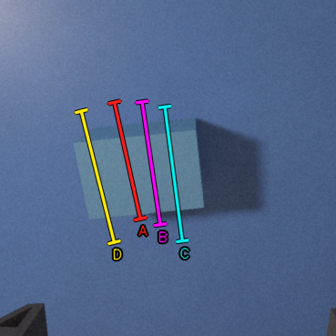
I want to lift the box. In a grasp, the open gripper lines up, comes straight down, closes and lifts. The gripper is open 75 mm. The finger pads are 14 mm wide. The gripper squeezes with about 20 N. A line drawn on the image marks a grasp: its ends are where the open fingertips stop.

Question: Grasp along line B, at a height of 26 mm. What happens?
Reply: It's held firmly, and lifts cleanly.
